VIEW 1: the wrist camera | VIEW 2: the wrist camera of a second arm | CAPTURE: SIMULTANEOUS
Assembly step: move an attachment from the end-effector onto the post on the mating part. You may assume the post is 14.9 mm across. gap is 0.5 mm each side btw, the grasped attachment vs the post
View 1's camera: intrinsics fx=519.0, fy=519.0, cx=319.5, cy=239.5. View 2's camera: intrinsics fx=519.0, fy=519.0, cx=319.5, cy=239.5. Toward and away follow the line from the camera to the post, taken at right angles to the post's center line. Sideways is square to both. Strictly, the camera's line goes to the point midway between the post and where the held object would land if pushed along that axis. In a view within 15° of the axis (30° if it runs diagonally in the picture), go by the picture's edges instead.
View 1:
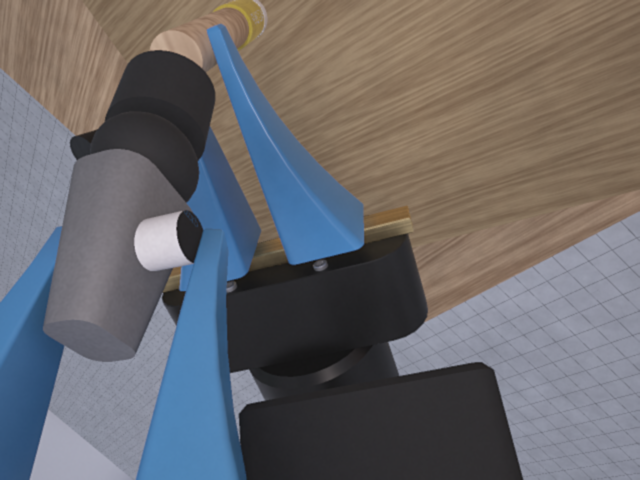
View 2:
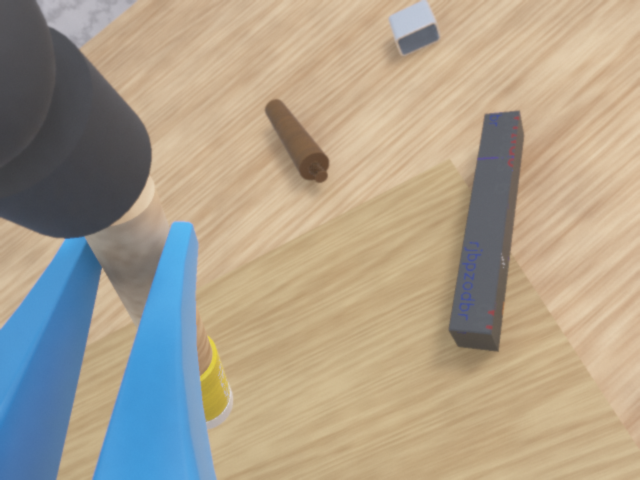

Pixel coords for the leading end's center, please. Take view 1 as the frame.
[170, 89]

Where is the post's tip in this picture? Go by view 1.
[175, 59]

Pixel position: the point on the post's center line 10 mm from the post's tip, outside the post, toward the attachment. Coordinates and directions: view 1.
[163, 66]

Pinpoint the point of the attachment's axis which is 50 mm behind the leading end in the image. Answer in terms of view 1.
[121, 244]

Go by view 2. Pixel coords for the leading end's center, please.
[77, 164]

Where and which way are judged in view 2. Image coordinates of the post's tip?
[112, 194]

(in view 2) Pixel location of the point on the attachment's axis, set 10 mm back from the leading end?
[37, 135]

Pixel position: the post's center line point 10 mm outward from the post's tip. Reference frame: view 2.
[93, 152]

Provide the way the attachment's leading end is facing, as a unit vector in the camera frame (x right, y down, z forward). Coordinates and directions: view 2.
[0.08, 0.24, 0.97]

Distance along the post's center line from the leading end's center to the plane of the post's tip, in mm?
12.8 mm

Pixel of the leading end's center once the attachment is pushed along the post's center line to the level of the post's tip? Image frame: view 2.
[104, 218]

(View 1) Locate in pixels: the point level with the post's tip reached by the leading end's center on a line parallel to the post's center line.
[185, 79]

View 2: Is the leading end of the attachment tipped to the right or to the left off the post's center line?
Right

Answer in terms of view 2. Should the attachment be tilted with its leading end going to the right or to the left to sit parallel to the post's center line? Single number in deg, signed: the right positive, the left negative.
-16

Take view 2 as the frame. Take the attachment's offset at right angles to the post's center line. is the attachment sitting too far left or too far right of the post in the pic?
too far left

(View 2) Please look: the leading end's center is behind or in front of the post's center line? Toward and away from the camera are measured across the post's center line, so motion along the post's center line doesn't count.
In front

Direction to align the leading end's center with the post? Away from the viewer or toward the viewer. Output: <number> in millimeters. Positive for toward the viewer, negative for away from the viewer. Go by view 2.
-4.9

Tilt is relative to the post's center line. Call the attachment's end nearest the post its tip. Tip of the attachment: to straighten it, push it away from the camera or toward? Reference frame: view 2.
Toward

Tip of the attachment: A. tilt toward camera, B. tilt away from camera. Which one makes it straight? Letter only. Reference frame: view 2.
A
